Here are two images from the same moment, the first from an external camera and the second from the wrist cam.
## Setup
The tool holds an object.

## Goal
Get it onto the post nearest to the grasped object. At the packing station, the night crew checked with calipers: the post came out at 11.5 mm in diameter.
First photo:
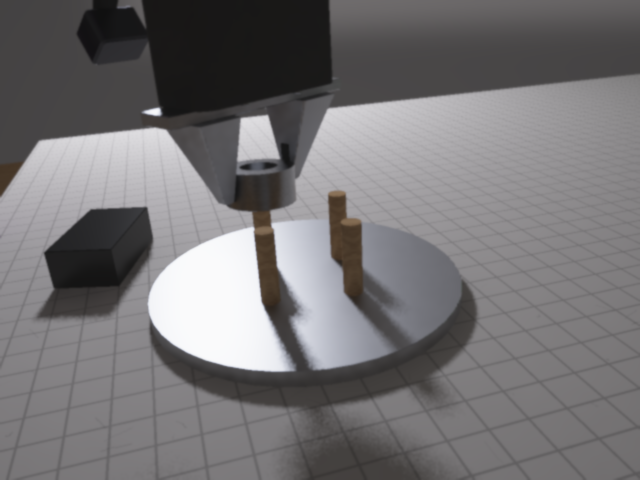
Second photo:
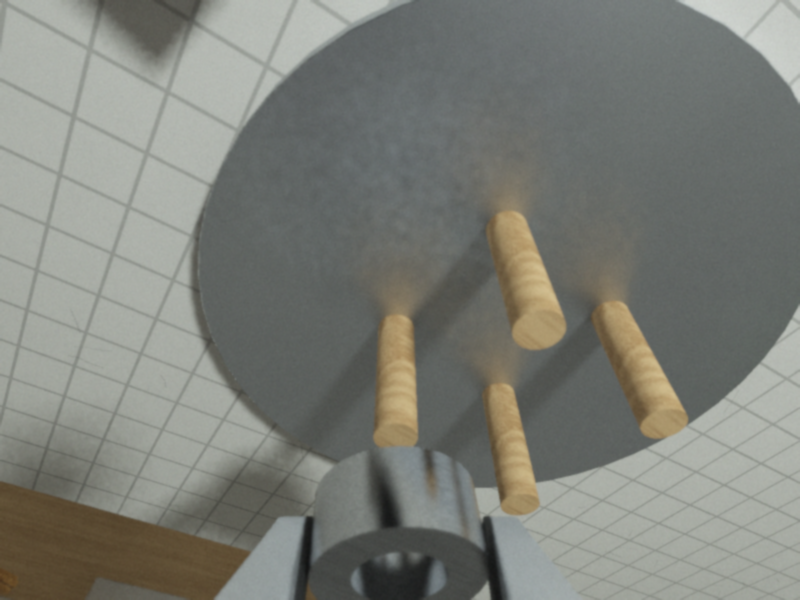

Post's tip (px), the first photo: (263,230)
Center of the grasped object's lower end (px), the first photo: (261,201)
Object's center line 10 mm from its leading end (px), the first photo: (259,183)
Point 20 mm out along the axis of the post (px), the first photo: (260,195)
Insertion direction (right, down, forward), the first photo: [0.05, 0.91, 0.41]
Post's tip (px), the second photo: (395,437)
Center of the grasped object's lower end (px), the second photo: (395,497)
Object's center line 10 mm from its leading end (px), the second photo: (397,537)
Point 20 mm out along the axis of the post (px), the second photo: (395,508)
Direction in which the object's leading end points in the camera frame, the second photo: [-0.06, -0.58, 0.82]
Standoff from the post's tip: 16.9 mm
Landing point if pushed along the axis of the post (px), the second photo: (395,439)
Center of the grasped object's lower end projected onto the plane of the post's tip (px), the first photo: (264,230)

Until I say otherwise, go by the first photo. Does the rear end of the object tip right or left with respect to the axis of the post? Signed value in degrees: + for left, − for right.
-1

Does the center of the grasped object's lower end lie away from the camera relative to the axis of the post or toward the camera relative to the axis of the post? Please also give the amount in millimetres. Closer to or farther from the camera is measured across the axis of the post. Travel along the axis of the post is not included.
0.4 mm toward

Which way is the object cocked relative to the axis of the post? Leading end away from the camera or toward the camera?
Toward

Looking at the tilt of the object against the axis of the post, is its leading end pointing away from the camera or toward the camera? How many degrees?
4° toward

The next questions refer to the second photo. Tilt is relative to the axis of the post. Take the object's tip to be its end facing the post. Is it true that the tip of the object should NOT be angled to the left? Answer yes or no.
yes

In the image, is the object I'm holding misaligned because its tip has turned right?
No
